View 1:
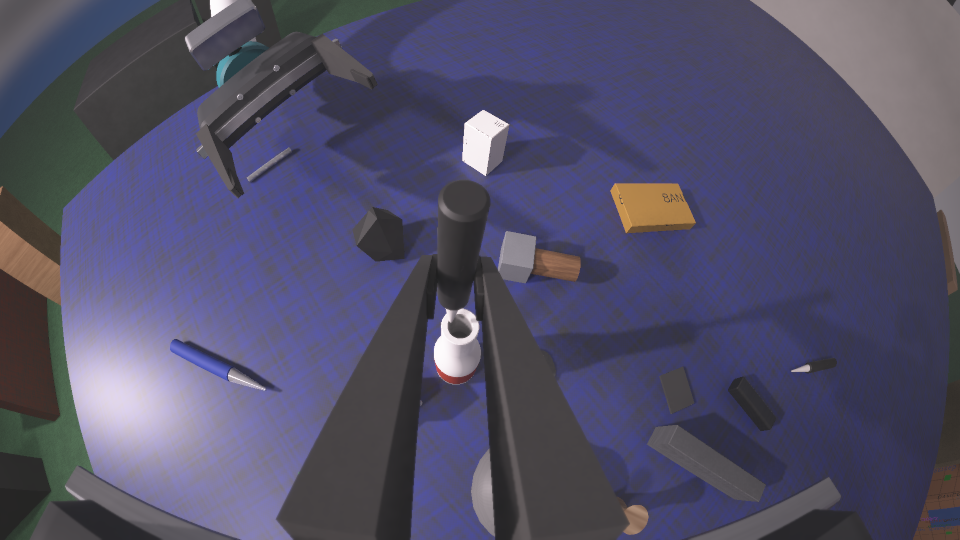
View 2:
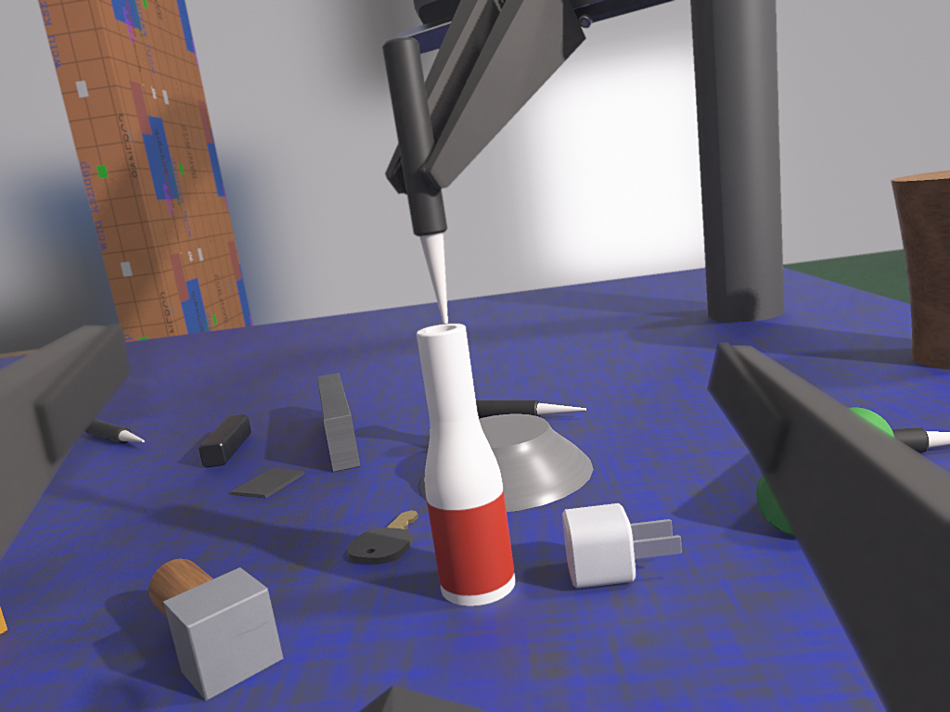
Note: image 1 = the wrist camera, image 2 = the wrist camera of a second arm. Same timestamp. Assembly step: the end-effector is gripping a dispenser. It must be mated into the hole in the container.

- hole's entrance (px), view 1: (460, 326)
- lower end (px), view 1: (450, 320)
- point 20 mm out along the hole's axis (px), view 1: (461, 311)
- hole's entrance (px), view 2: (440, 329)
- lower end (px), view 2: (445, 323)
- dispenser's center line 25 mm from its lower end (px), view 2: (433, 248)
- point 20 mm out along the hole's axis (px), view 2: (432, 270)
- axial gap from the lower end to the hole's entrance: 2 mm
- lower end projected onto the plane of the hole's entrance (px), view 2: (446, 330)
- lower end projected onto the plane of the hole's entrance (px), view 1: (450, 322)
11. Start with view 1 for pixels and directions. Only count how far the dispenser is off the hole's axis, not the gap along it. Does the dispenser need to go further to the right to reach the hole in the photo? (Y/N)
Y
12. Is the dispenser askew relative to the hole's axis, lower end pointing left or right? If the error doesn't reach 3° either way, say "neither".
neither
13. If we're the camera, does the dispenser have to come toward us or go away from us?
toward us
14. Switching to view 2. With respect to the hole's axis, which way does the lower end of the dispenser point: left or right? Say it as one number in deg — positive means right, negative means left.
1
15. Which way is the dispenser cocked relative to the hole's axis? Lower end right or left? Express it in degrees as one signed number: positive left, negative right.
-1
